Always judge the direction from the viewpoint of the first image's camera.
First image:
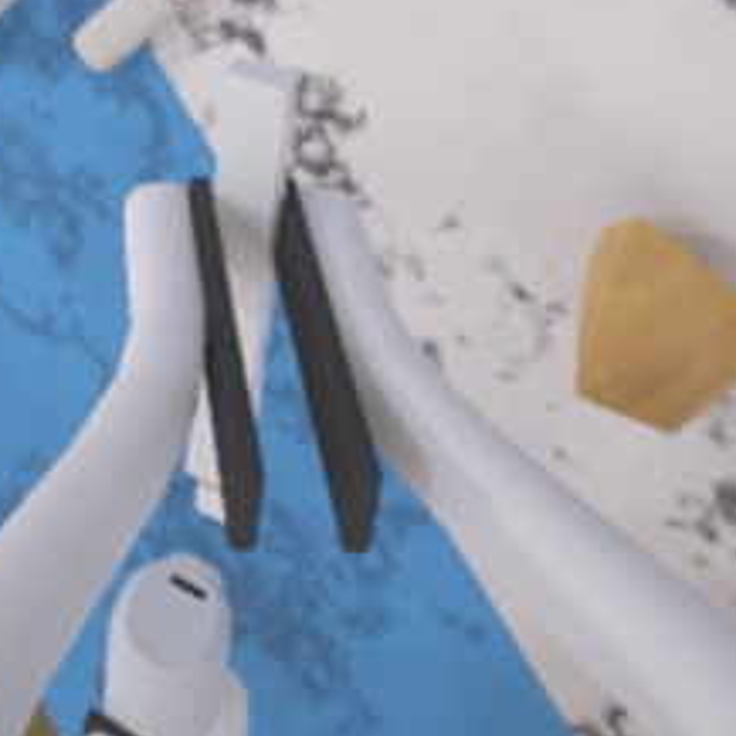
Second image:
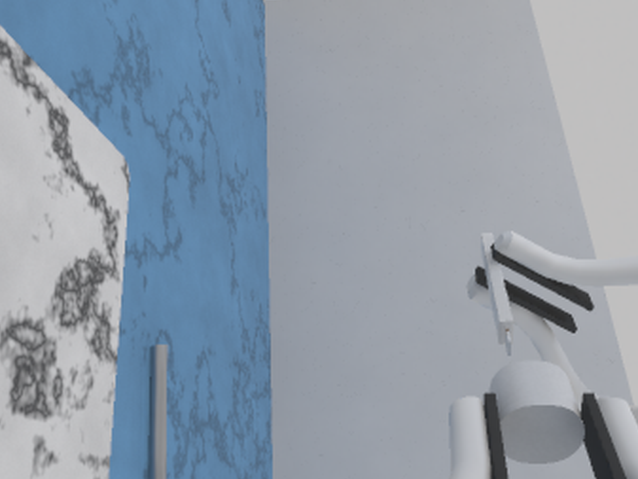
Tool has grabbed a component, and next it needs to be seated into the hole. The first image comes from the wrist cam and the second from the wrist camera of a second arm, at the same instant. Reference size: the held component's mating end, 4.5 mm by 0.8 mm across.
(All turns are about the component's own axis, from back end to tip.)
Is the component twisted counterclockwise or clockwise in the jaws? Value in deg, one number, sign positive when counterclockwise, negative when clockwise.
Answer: -31

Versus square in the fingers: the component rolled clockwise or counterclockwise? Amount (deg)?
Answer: 31° clockwise
